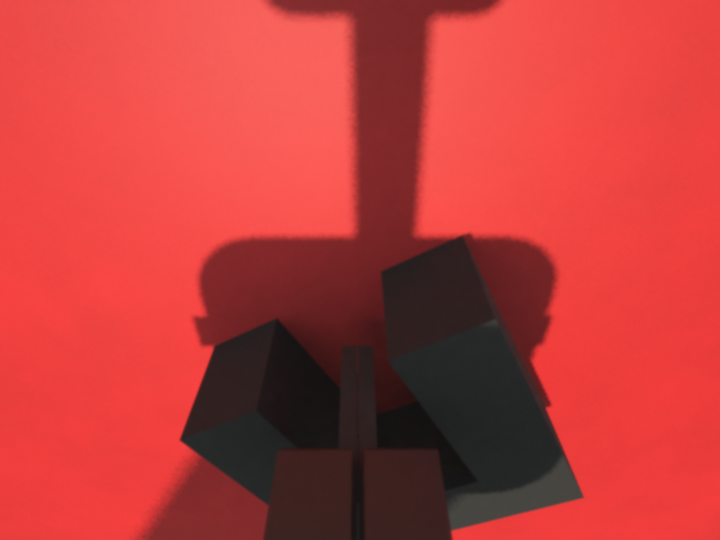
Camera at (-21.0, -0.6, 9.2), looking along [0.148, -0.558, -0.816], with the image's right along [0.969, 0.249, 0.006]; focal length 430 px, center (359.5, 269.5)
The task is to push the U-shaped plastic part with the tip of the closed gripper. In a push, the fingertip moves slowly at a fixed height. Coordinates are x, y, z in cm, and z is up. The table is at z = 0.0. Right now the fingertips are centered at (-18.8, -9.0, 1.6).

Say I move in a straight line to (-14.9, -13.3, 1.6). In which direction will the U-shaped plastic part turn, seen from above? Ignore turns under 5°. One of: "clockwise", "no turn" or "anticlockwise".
no turn

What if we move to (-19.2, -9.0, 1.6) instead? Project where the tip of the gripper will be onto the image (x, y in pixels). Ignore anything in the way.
(344, 371)

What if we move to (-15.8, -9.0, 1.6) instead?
(464, 390)
